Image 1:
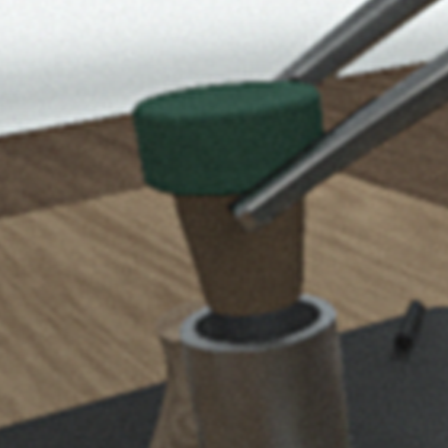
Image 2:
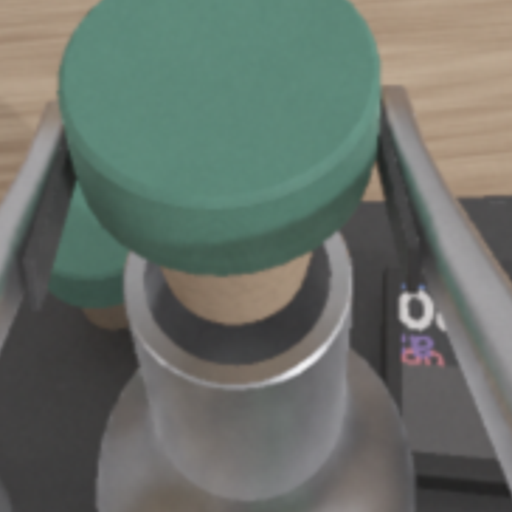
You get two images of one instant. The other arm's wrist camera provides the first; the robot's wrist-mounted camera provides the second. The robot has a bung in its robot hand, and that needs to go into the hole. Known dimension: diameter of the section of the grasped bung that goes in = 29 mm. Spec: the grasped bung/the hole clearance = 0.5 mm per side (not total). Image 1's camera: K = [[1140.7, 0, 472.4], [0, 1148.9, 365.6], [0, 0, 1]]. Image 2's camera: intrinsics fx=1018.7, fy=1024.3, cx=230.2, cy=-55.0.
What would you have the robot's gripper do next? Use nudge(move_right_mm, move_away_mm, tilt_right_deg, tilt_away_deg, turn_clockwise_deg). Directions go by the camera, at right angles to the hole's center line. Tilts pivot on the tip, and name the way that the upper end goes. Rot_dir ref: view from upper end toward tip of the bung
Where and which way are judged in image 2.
nudge(0.0, 0.0, 0, 0, 0)
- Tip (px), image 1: (254, 297)
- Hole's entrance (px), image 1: (258, 319)
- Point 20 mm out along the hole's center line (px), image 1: (246, 237)
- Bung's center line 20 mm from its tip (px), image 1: (243, 214)
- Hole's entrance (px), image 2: (237, 272)
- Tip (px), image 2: (235, 255)
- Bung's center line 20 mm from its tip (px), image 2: (228, 181)
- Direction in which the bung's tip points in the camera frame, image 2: [0.05, 0.73, 0.69]
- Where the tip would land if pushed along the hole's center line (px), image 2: (237, 272)
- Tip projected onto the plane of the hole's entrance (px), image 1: (258, 319)
